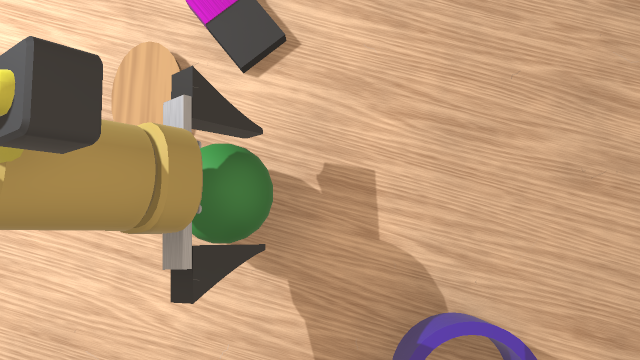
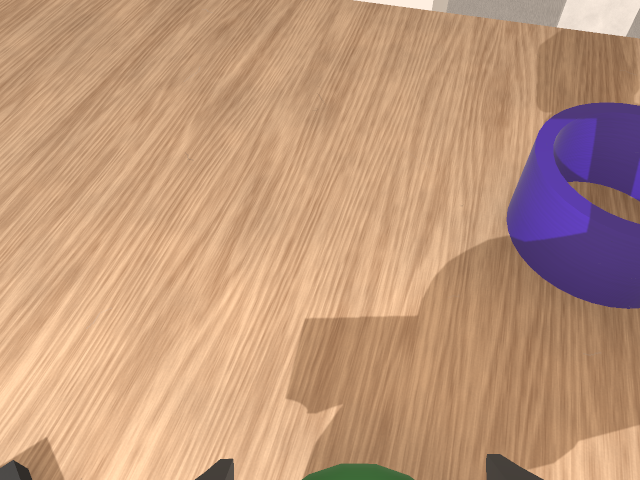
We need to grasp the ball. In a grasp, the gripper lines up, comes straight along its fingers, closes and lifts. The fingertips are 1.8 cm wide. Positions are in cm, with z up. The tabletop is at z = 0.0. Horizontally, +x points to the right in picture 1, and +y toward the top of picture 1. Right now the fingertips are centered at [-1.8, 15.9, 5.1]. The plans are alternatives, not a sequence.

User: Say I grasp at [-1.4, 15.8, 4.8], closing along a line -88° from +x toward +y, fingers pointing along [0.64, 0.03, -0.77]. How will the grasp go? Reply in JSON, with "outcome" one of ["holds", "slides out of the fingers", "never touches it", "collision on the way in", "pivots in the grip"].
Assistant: {"outcome": "slides out of the fingers"}

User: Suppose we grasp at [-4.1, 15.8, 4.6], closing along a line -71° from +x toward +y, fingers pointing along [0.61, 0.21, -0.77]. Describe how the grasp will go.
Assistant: It's held firmly, and lifts cleanly.
